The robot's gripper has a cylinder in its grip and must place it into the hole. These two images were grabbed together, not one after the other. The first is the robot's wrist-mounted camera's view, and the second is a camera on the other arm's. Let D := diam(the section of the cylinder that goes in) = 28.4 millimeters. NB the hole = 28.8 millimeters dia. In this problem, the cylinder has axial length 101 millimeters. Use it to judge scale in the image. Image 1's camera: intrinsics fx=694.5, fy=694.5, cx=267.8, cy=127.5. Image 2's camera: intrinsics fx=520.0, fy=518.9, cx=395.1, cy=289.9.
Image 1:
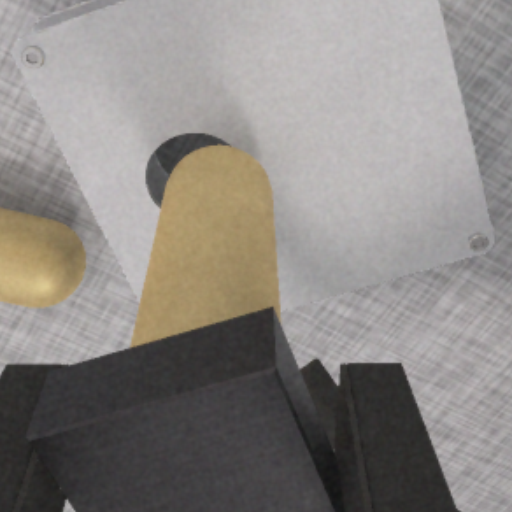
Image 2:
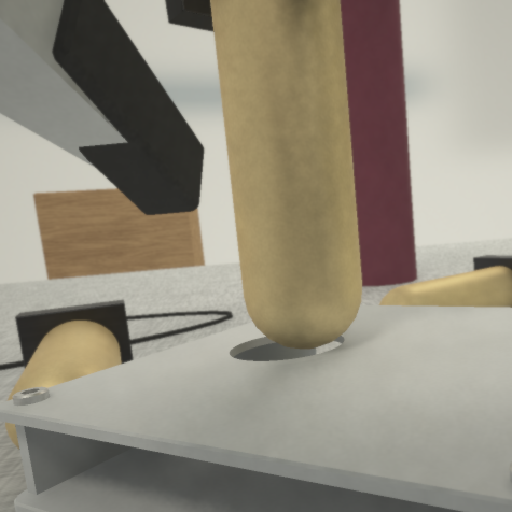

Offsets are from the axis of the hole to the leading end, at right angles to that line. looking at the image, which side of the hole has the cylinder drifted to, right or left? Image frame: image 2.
right
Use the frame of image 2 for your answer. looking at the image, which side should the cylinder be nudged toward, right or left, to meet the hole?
left
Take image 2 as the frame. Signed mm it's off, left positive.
-5.2 mm
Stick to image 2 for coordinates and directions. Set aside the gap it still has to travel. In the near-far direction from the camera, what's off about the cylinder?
It's too near the camera.
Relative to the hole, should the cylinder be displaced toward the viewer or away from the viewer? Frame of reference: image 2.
Away from the viewer
